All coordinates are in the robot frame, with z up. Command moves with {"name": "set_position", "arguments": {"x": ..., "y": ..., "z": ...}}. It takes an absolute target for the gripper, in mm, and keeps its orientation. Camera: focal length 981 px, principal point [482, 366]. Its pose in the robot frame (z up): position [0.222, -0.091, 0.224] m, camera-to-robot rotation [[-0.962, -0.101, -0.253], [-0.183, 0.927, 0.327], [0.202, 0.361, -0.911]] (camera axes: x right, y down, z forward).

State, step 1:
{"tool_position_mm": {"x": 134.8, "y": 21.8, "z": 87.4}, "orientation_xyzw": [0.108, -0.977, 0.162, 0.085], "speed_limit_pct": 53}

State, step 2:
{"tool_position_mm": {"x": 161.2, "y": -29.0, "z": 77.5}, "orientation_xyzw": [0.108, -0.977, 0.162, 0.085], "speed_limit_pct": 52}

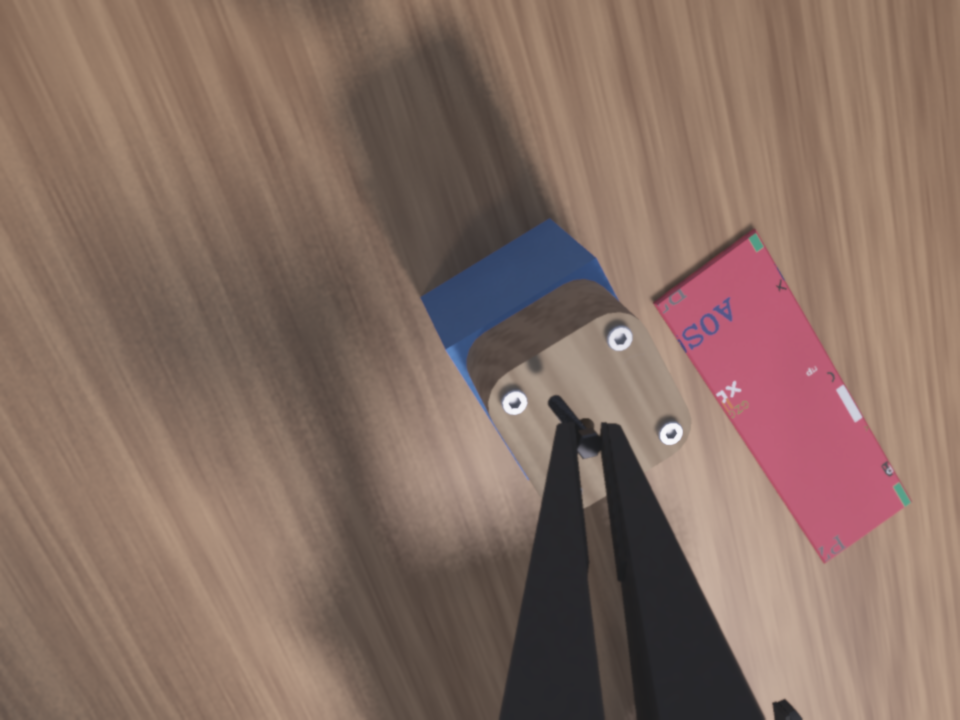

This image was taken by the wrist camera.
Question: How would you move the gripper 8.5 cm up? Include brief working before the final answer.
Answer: Now at {"x": 161.2, "y": -29.0, "z": 77.5}
Move by {"x": 0.0, "y": 0.0, "z": 85.0}
x: 161.2 + 0.0 = 161.2
y: -29.0 + 0.0 = -29.0
z: 77.5 + 85.0 = 162.5
=> {"name": "set_position", "arguments": {"x": 161.2, "y": -29.0, "z": 162.5}}

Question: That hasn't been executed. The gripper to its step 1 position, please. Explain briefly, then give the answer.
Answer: Now at {"x": 161.2, "y": -29.0, "z": 77.5}
Move by {"x": -26.4, "y": 50.8, "z": 9.9}
x: 161.2 - 26.4 = 134.8
y: -29.0 + 50.8 = 21.8
z: 77.5 + 9.9 = 87.4
=> {"name": "set_position", "arguments": {"x": 134.8, "y": 21.8, "z": 87.4}}

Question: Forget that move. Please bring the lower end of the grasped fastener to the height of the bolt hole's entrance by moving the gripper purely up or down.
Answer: {"name": "set_position", "arguments": {"x": 161.2, "y": -29.0, "z": 71.9}}
